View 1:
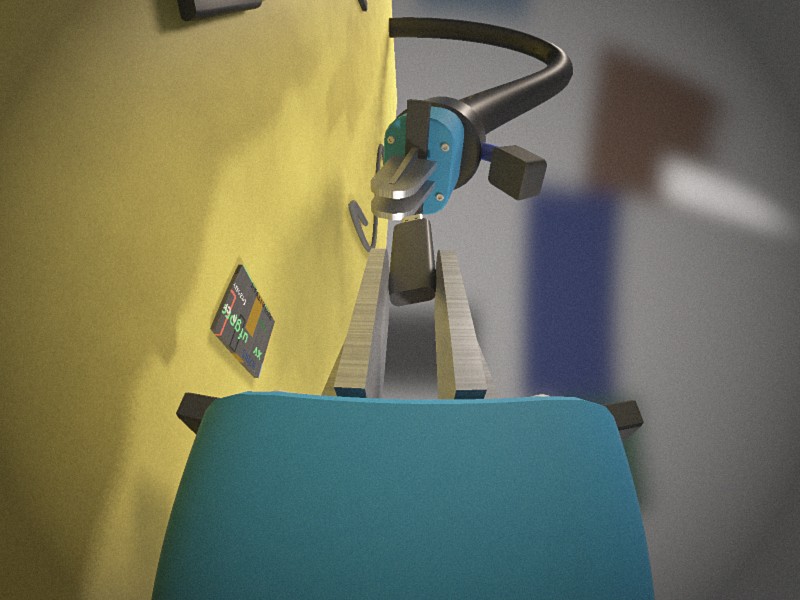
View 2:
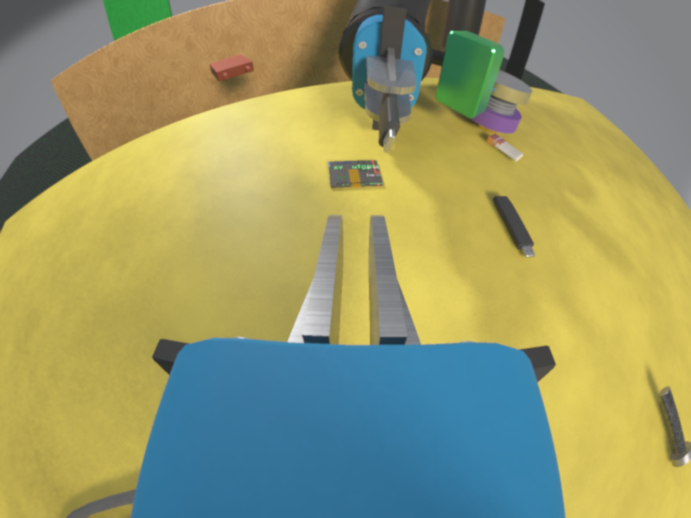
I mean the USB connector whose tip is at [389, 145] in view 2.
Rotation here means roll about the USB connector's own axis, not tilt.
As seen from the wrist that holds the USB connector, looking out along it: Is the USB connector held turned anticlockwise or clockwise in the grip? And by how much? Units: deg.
15° anticlockwise

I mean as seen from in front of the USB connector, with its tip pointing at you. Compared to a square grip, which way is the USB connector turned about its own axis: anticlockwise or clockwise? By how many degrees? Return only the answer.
15° clockwise

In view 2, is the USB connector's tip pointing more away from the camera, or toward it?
Toward

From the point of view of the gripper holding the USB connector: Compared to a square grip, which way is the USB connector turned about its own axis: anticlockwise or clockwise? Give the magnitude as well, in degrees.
15° anticlockwise
